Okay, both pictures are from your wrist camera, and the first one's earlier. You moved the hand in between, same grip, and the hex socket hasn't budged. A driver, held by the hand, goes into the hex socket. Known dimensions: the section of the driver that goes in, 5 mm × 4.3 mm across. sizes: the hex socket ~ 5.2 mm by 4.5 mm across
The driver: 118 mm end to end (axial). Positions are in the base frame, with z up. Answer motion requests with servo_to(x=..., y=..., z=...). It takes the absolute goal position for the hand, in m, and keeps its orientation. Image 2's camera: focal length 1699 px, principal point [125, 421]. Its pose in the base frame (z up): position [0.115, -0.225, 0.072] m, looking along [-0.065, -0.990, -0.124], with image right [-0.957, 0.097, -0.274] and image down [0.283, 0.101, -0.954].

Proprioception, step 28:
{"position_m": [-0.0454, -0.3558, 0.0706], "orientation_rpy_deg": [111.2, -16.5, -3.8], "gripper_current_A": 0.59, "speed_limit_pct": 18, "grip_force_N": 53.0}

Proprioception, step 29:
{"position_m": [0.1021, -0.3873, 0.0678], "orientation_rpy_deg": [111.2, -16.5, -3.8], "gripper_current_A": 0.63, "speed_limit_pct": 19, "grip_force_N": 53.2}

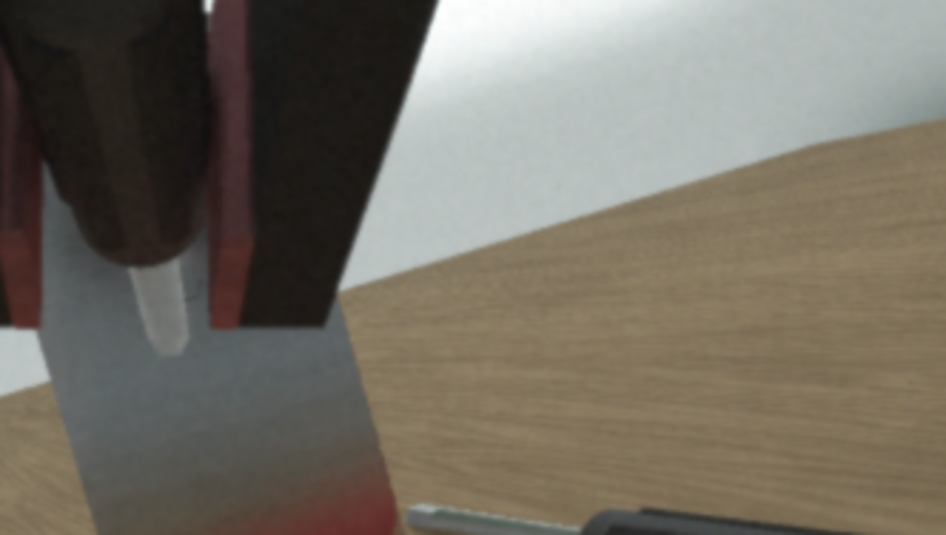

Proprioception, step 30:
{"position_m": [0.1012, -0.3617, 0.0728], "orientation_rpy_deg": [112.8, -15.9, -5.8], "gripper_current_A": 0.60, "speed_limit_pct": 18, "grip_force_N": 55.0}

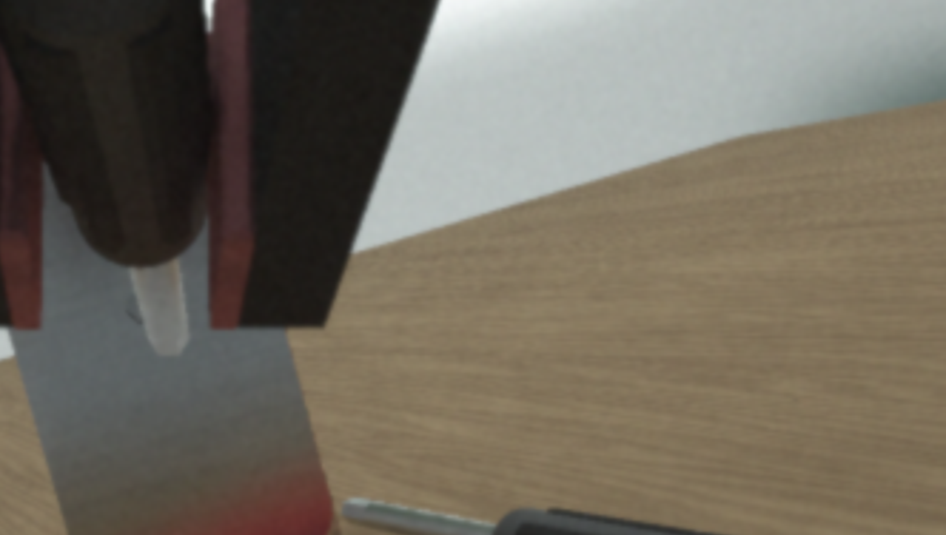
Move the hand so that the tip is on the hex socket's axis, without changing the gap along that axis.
servo_to(x=0.1034, y=-0.3619, z=0.0754)
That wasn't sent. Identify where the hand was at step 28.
[-0.0454, -0.3558, 0.0706]
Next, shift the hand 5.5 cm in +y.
servo_to(x=0.1012, y=-0.3067, z=0.0728)
